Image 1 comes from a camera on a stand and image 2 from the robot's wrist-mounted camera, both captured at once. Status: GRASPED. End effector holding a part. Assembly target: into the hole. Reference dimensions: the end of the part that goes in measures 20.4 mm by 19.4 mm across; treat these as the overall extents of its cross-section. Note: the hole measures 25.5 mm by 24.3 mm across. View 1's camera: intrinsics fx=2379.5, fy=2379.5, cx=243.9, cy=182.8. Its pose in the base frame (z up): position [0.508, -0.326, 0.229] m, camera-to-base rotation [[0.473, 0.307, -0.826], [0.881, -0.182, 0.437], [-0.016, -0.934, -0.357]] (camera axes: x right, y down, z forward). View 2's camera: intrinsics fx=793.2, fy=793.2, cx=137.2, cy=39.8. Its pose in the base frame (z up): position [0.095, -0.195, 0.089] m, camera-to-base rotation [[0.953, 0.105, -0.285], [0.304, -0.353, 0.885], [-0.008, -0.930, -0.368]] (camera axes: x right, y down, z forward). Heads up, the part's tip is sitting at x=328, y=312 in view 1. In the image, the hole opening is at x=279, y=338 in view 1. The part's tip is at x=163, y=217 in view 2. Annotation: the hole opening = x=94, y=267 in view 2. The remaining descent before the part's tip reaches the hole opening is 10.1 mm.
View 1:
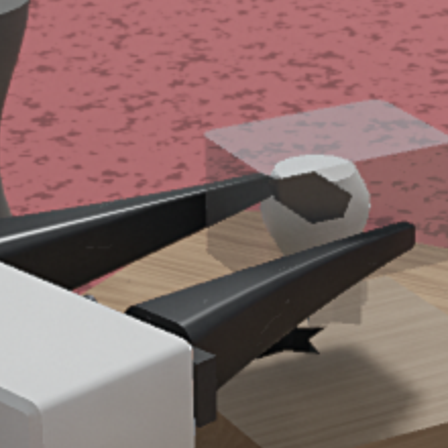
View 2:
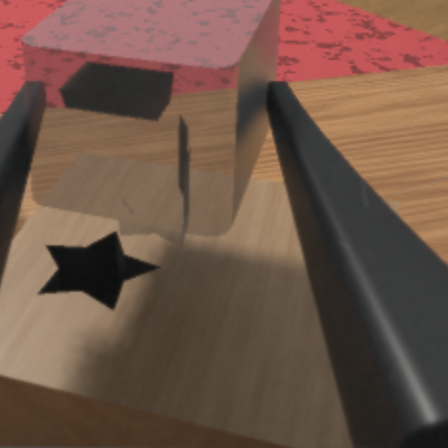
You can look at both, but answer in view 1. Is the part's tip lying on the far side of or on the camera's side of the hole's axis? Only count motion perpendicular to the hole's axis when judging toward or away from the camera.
camera's side
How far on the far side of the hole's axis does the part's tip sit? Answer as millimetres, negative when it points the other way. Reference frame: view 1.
-7.7
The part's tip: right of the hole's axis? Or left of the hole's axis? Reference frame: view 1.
right
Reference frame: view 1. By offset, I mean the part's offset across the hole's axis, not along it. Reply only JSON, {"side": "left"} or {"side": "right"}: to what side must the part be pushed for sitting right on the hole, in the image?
{"side": "left"}
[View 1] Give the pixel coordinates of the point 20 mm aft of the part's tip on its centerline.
x=327, y=235
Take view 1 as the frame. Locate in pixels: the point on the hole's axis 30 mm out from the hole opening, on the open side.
x=277, y=224
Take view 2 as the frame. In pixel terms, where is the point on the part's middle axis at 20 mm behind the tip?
x=164, y=128
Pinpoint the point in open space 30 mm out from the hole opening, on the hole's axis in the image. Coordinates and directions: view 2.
x=90, y=136
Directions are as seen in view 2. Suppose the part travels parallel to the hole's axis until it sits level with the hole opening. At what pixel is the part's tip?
x=163, y=259
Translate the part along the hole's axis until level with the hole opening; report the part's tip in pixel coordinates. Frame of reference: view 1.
x=328, y=351
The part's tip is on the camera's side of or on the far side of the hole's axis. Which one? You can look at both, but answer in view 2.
far side
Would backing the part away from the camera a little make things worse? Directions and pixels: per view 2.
Yes
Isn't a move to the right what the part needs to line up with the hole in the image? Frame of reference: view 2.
No
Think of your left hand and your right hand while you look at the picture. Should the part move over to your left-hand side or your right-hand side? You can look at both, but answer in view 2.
It should move over to the left-hand side.
